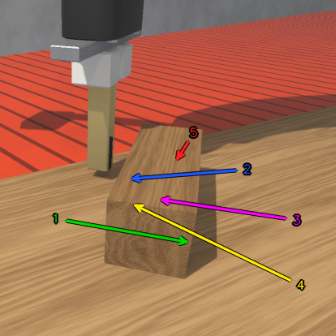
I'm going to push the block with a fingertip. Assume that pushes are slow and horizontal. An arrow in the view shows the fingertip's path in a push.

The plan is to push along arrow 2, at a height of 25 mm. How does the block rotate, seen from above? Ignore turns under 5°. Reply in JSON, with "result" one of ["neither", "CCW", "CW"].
{"result": "CW"}
